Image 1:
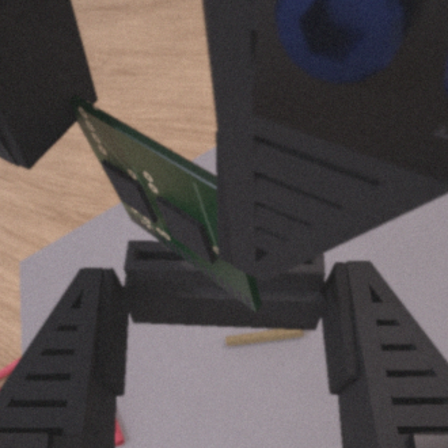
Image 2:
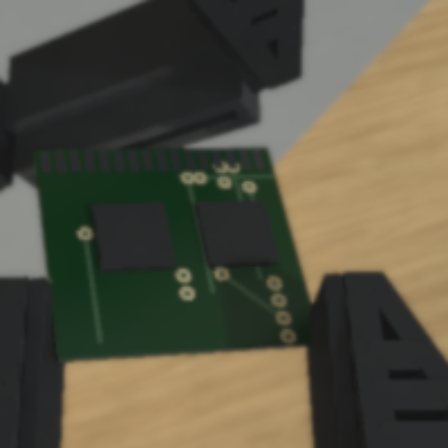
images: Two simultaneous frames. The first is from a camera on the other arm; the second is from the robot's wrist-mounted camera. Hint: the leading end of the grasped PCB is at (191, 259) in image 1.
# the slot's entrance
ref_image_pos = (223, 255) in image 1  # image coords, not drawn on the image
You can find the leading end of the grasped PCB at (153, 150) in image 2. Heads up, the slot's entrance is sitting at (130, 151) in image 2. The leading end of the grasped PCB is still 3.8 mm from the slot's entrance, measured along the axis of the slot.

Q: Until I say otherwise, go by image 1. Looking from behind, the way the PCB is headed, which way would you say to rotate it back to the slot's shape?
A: Counterclockwise.
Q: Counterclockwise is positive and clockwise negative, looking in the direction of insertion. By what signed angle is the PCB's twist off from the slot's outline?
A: -41°
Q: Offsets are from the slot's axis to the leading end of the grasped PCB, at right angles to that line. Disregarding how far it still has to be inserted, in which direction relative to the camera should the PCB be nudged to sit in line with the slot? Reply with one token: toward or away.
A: away
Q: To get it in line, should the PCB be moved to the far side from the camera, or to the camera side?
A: To the far side from the camera, 3 mm.
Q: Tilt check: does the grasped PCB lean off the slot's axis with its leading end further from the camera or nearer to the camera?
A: Nearer
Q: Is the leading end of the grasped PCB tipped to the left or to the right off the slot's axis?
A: Right
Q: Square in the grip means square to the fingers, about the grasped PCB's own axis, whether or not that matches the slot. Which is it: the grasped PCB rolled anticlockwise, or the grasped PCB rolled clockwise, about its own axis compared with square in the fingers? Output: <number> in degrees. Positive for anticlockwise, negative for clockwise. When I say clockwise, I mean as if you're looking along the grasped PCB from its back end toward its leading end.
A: -14
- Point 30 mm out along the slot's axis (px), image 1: (222, 141)
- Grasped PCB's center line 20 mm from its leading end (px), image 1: (160, 188)
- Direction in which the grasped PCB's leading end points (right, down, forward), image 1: [0.24, 0.52, 0.82]
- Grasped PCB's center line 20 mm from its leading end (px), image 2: (177, 275)
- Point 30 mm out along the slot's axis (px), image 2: (126, 342)
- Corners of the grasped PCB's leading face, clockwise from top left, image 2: (33, 148), (267, 145), (264, 153), (32, 156)
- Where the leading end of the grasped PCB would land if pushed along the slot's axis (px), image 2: (153, 128)
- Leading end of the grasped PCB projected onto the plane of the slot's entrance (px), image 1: (192, 270)
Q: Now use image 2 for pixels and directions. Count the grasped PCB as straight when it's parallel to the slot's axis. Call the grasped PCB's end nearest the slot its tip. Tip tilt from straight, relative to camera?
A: 5° away from the camera.
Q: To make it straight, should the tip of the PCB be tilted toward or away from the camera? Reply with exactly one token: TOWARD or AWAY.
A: TOWARD
